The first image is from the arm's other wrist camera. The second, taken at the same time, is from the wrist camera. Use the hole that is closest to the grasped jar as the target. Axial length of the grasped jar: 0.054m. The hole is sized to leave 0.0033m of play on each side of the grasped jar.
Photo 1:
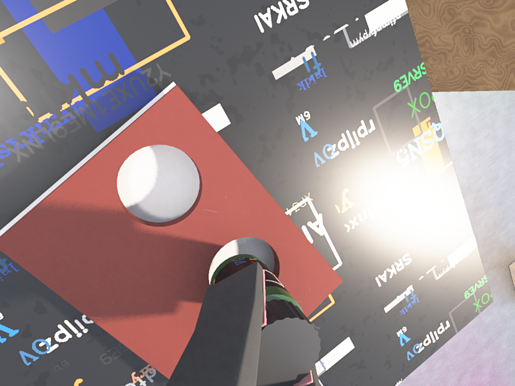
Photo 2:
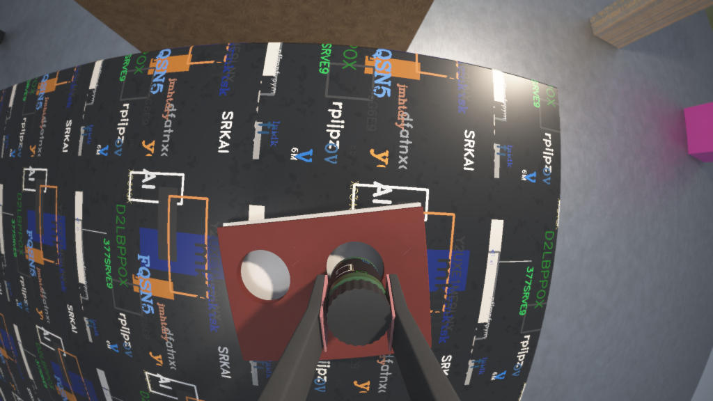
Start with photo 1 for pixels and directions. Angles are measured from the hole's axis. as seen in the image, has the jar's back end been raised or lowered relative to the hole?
it's been lowered.
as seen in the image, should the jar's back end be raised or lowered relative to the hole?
it should be raised.
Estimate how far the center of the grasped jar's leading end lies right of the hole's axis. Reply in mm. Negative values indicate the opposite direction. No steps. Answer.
-4
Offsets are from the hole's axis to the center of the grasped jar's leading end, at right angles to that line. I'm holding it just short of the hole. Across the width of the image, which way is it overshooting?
To the left.
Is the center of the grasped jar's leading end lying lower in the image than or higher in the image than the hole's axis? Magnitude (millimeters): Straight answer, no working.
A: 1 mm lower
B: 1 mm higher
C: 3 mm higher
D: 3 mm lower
D
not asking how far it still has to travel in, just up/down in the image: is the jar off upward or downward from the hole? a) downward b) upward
a
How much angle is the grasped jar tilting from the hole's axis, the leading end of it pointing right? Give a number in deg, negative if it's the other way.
0
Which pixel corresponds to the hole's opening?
(245, 272)
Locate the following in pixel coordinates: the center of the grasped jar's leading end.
(239, 281)
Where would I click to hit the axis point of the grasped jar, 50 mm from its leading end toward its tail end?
(279, 347)
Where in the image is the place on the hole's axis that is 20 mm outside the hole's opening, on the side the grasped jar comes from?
(258, 290)
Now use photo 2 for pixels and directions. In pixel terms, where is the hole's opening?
(354, 270)
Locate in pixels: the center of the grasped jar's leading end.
(354, 279)
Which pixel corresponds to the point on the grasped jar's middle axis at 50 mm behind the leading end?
(358, 314)
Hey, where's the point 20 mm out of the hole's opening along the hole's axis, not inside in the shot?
(354, 280)
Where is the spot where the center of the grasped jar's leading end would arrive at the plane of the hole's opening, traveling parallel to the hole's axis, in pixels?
(354, 278)
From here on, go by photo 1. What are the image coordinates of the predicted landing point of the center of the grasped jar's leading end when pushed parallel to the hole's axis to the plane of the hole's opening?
(237, 278)
